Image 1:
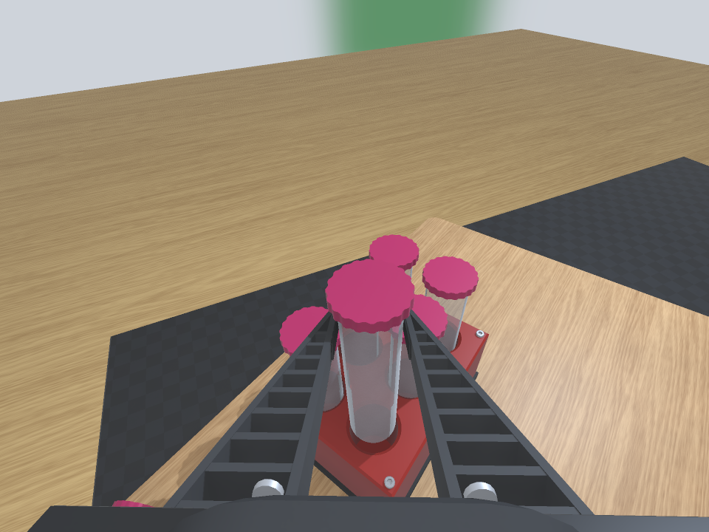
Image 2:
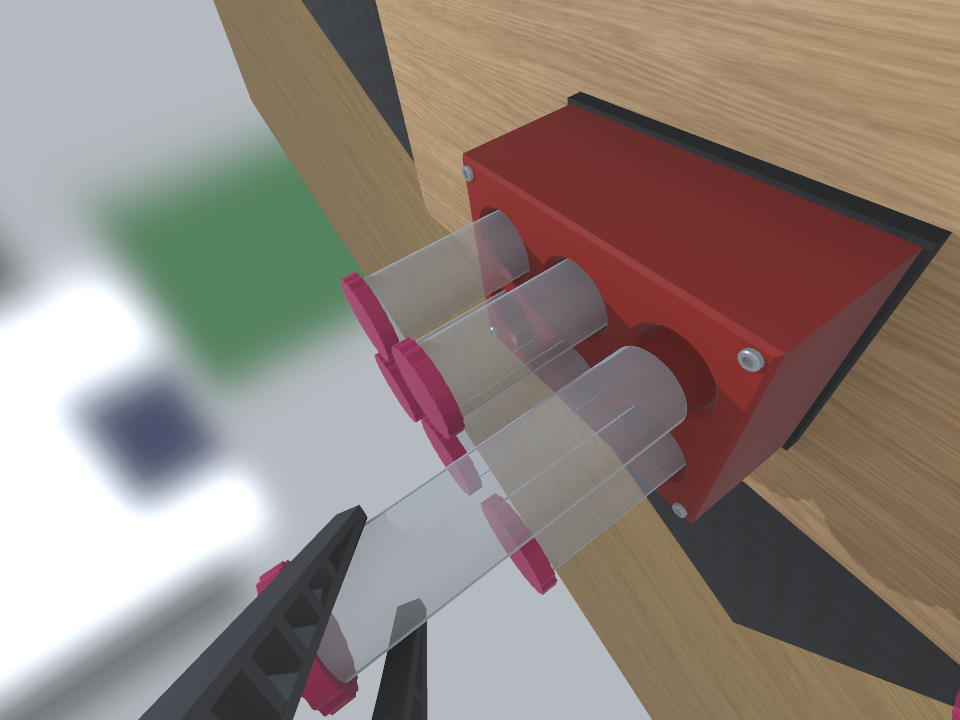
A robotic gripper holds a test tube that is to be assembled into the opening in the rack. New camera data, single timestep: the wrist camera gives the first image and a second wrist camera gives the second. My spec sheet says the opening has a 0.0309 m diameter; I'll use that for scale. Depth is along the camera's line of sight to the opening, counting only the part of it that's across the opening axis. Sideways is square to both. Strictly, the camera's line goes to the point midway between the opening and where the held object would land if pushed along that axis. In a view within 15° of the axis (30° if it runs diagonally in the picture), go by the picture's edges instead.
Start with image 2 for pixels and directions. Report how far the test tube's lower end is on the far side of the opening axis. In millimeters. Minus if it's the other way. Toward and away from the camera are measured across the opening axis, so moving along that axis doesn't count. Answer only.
1.0
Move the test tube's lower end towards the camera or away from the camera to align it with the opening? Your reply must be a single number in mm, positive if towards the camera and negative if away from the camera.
1.0
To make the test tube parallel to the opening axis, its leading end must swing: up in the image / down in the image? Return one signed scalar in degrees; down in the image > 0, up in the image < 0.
0
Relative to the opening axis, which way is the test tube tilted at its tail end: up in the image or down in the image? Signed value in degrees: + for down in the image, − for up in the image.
0
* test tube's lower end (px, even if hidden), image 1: (372, 419)
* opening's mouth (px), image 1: (373, 425)
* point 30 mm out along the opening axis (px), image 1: (373, 403)
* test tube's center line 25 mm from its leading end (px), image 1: (372, 400)
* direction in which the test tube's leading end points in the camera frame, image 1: [0.04, 0.74, 0.67]
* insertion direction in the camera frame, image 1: [0.04, 0.74, 0.67]
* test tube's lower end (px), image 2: (650, 384)
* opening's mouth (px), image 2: (667, 371)
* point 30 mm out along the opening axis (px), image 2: (594, 424)
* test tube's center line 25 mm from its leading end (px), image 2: (589, 428)
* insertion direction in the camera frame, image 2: [0.82, -0.50, 0.28]
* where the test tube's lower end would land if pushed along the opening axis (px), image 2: (666, 373)
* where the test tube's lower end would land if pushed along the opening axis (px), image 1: (372, 424)
